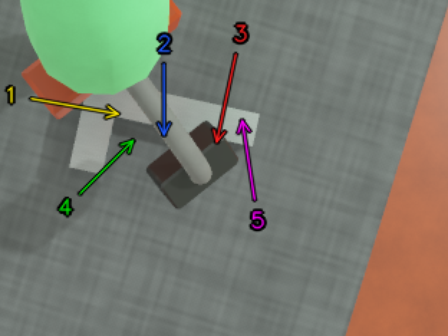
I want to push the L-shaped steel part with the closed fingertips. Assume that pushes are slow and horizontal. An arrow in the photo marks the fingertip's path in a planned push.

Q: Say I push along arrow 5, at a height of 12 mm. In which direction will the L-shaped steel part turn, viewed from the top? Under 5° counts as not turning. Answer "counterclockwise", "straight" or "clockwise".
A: counterclockwise
